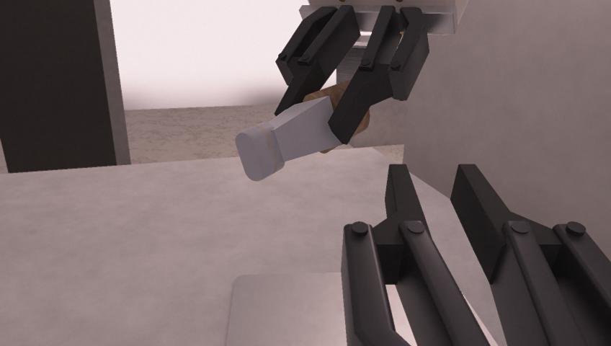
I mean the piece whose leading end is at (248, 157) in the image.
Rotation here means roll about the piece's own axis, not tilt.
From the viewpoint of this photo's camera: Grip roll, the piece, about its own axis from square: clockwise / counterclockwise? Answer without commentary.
counterclockwise
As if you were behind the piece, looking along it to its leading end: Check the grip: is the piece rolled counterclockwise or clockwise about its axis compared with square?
clockwise
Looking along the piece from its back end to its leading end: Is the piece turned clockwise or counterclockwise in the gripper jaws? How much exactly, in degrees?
19 deg clockwise
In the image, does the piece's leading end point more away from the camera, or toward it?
toward
